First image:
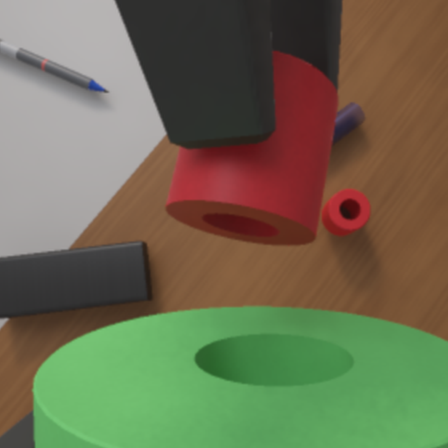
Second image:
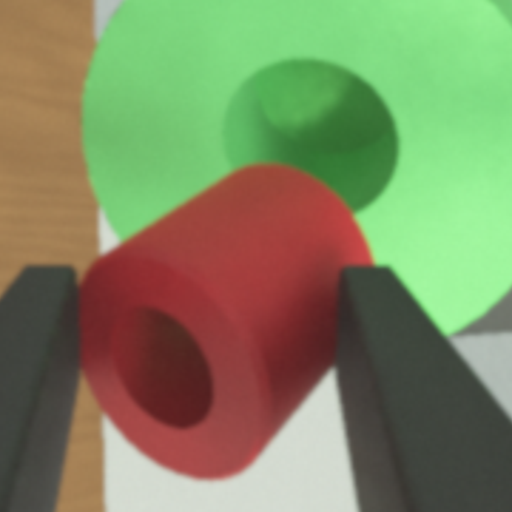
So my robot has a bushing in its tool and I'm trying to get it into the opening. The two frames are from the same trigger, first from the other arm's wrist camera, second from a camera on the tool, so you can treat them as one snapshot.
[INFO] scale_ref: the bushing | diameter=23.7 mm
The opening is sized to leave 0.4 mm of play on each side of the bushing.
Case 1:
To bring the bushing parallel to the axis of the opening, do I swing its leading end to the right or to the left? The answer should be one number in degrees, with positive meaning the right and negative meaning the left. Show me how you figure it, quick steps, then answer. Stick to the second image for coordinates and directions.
Leading end at (284, 259)
20 mm back along its center line: (183, 347)
If it were straight, that would be at (246, 375)
The difference has a component of 69.5 px to the left
At about 10.41 px/mm, that's 69.5 / 10.41 = 6.7 mm
Its back end leans asin(6.7 / 20) = 20° that way, so its leading end points to the right
Answer: -20
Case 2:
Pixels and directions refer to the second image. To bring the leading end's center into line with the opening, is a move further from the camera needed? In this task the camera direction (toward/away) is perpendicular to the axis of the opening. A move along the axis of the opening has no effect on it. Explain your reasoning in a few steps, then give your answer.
The second image: leading end at (284, 259), opening at (308, 142)
The first image: leading end at (240, 225), opening at (273, 355)
Let g be the gap along the axis, d the offset away from the second image's camera, and s the offset to the right in the second image
s ≈ 1.8 mm
In the second image it looks 13.8 mm out along the axis: 0.45 g + 0.89 d - 0.01 s = 13.8
In the first image it looks 19.7 mm out along the axis: 0.95 g + 0.19 d - 0.25 s = 19.7
Solving: g = 20.1 mm, d = 5.3 mm
Answer: No
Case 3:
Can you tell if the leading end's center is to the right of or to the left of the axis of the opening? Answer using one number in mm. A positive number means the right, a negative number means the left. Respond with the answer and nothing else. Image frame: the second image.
1.8
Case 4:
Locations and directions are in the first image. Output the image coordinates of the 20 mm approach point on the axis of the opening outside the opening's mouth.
(275, 227)
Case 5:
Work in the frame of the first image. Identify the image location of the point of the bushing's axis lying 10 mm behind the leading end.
(252, 166)
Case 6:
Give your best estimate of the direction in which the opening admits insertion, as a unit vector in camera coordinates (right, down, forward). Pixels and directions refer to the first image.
[-0.01, 1.00, 0.08]
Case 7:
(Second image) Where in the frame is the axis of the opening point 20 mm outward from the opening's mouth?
(282, 215)
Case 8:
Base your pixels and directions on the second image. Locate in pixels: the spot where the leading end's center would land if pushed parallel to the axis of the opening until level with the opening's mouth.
(309, 179)
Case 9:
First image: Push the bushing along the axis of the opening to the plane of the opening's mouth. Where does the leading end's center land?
(240, 351)
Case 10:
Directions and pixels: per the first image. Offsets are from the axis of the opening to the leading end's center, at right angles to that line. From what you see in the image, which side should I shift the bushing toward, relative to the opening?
The right
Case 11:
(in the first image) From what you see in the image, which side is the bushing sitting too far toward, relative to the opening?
The left
